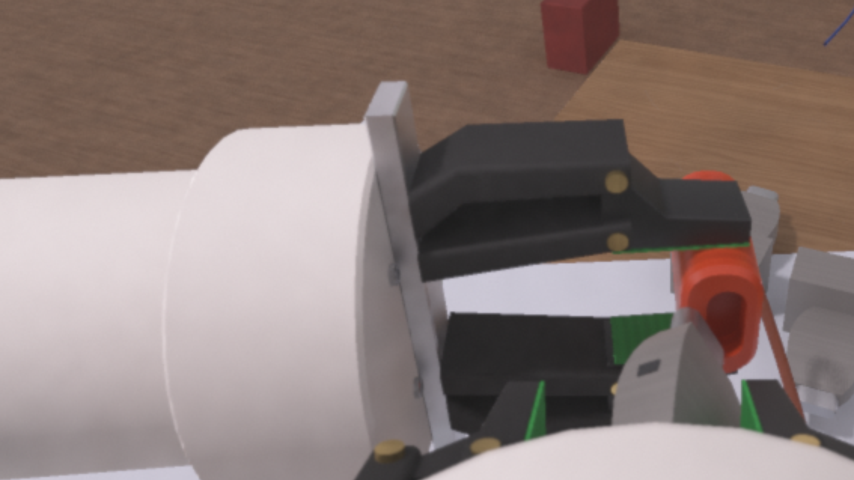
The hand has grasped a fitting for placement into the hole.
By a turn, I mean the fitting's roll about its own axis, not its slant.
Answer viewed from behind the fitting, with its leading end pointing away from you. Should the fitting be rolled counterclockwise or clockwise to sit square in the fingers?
Clockwise
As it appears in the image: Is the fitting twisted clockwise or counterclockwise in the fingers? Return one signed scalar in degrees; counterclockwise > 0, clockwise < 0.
30
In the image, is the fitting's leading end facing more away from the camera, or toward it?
Away
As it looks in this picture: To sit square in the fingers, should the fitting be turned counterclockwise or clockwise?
Clockwise
